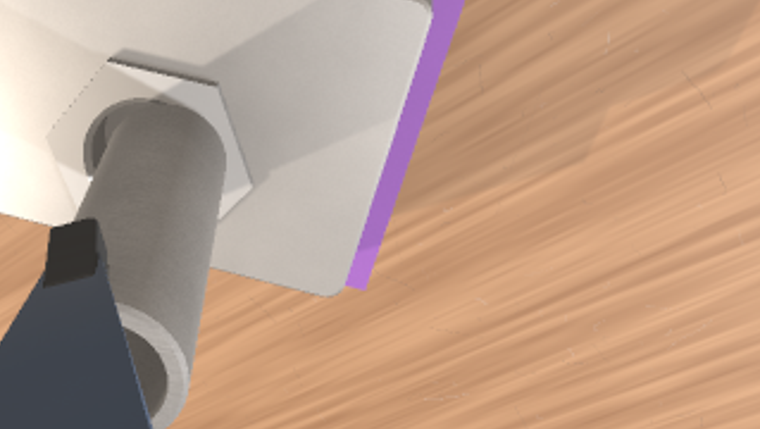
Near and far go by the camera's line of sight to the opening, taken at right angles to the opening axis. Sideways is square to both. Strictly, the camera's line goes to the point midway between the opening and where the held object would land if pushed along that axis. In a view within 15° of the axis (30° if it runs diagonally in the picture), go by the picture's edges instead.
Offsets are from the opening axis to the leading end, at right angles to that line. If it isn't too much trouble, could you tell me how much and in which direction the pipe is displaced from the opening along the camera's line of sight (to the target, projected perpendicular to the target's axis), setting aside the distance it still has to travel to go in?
4.6 mm toward the camera

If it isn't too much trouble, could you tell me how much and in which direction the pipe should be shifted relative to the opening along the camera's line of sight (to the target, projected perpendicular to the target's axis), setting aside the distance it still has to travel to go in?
4.6 mm away from the camera

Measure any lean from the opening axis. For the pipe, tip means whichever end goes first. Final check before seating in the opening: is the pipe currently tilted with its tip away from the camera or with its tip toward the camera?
It is tilted with its tip 5° away from the camera.

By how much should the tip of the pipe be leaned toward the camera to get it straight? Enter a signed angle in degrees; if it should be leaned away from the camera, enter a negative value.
5°

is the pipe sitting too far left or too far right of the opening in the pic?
too far right

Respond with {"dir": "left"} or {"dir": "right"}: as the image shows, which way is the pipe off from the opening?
{"dir": "right"}

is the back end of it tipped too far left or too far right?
right

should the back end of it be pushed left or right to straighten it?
left

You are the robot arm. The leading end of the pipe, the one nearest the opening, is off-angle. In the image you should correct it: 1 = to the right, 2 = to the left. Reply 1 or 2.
1
